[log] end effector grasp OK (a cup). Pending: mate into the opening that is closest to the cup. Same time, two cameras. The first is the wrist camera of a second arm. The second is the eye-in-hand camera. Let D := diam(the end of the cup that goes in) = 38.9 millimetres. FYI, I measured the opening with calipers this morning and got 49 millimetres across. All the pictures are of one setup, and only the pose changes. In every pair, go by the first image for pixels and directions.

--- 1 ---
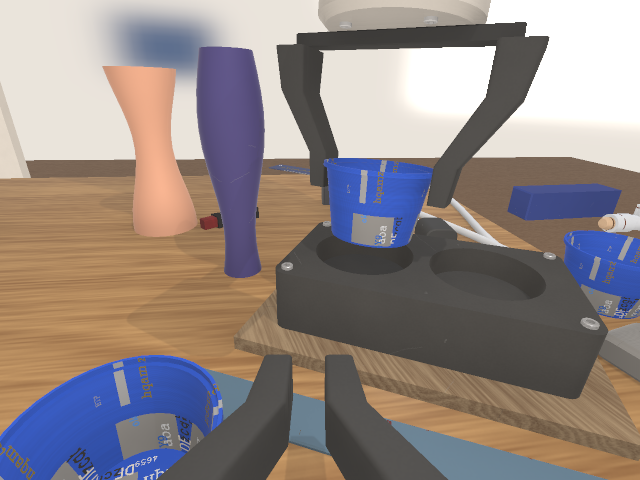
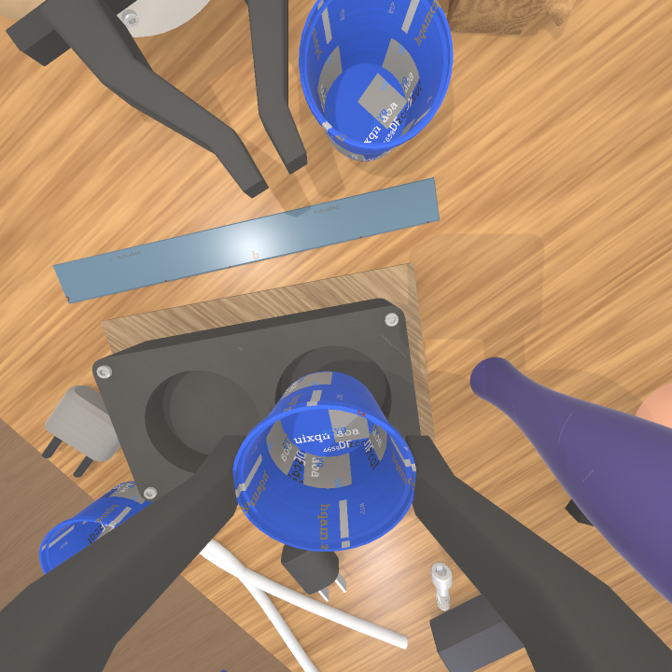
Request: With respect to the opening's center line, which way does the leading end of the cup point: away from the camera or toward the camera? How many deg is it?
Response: 5° toward
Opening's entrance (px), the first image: (364, 251)
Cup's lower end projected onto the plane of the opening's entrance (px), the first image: (369, 250)
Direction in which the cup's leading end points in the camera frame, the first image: [-0.08, 0.94, 0.32]

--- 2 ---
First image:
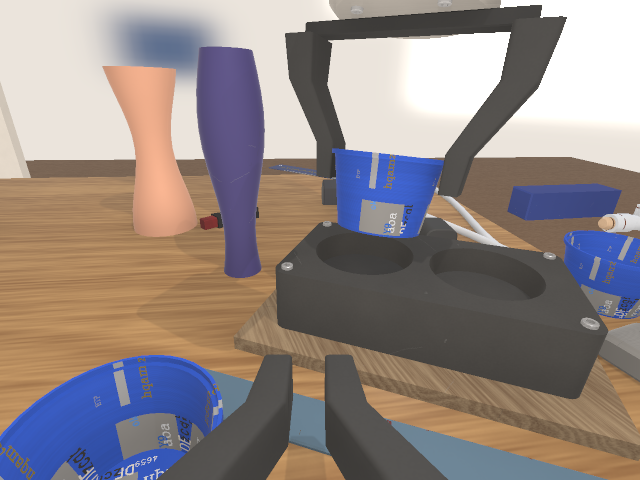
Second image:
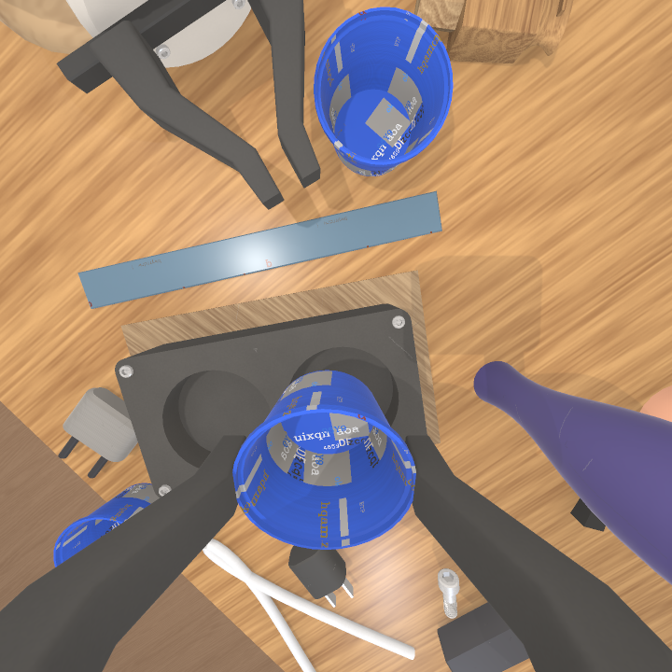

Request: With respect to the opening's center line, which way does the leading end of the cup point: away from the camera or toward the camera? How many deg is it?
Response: 10° toward
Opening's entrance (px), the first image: (364, 251)
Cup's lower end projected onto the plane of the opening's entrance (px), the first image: (375, 254)
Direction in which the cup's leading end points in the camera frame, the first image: [-0.11, 0.96, 0.25]

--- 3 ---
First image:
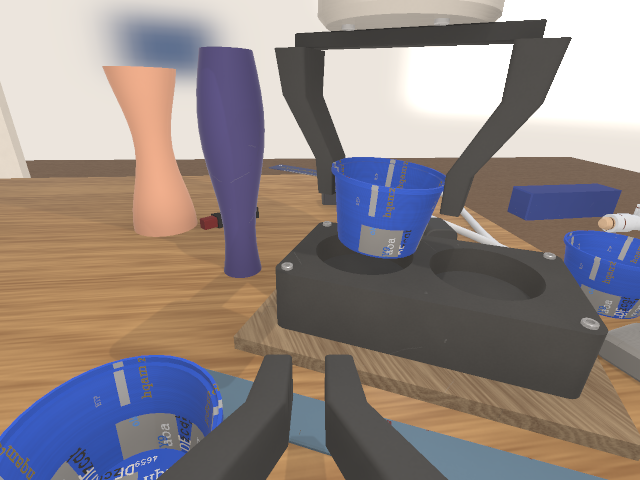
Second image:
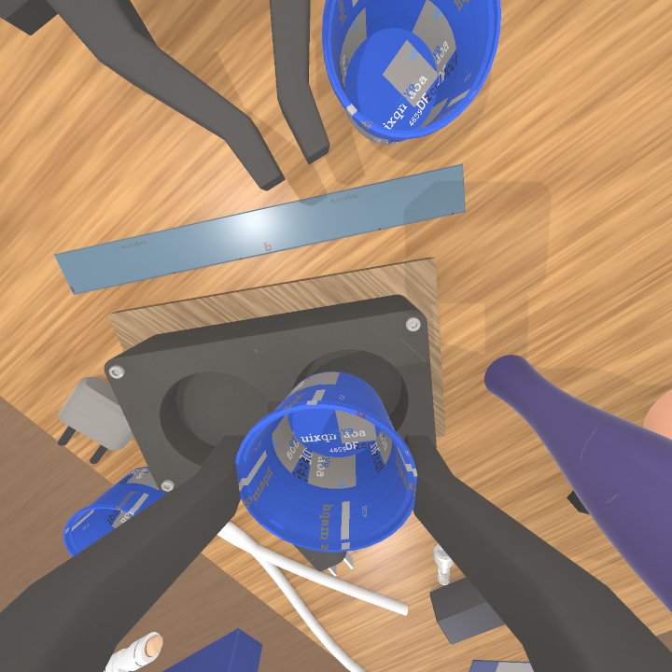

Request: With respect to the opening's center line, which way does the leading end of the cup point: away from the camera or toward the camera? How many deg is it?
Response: 2° away
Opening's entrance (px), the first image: (364, 251)
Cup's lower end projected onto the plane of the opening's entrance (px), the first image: (375, 253)
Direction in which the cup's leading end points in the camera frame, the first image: [-0.09, 0.89, 0.44]

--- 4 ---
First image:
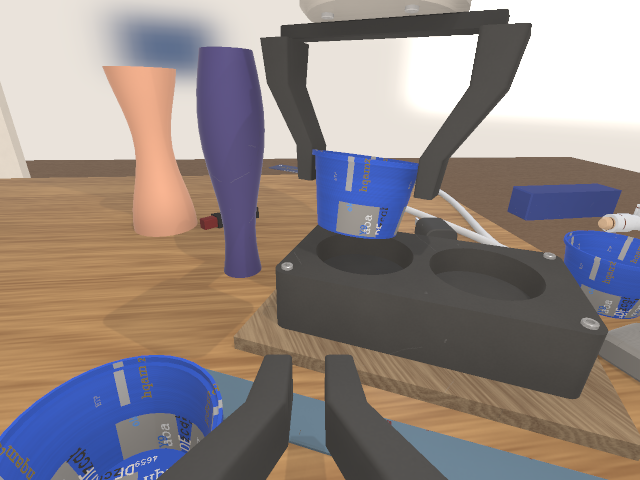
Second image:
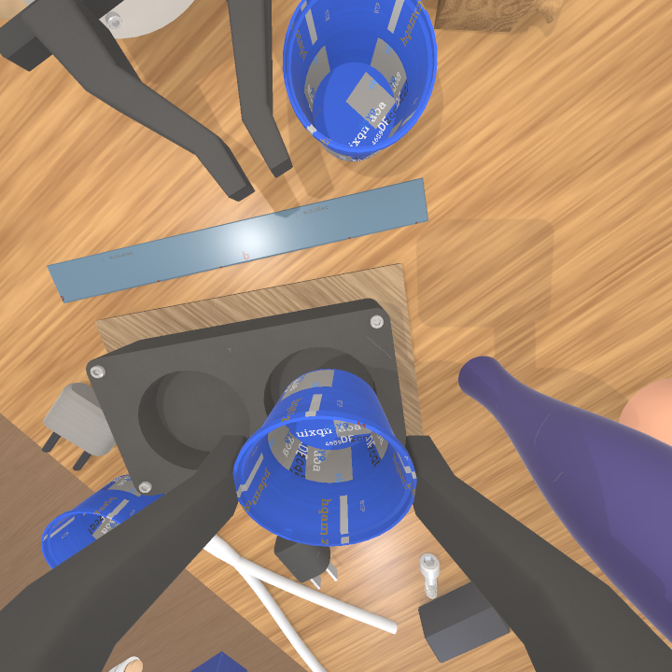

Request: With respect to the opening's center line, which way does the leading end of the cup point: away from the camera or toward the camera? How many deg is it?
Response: 8° toward
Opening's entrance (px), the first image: (364, 251)
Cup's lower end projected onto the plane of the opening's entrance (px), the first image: (354, 250)
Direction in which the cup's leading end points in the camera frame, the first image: [-0.13, 0.95, 0.27]
